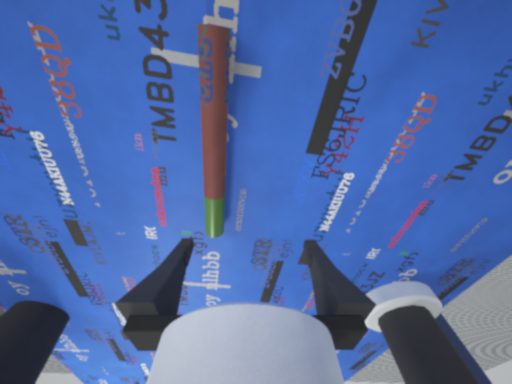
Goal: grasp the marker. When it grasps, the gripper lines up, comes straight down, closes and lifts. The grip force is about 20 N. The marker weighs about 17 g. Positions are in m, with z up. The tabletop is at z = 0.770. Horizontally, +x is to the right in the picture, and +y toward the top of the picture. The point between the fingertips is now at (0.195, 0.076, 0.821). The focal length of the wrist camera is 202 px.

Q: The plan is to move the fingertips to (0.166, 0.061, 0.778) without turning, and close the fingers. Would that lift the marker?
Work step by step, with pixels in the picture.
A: Open fingertips: (174, 214) and (255, 215)
Their height above the table: 0.008 m
Way in: clear.
The fingers overlap it by 0.008 m from their tips.
Width at the pads: 0.016 m
Once gripped, the pads press on it about 5° from head-on.
Weight: about 17 g
Center of mass: (214, 158), 0.051 m horizontally from the middle of where it's gripped
The pads can hold that.
Answer: Yes.
